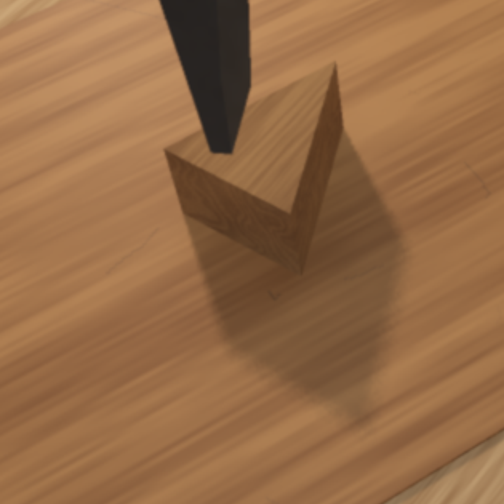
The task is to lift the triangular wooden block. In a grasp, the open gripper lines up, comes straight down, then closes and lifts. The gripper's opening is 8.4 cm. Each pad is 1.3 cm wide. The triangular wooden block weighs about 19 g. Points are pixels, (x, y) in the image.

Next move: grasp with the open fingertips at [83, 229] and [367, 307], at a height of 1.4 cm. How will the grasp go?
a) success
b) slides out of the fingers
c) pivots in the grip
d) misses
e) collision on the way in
d
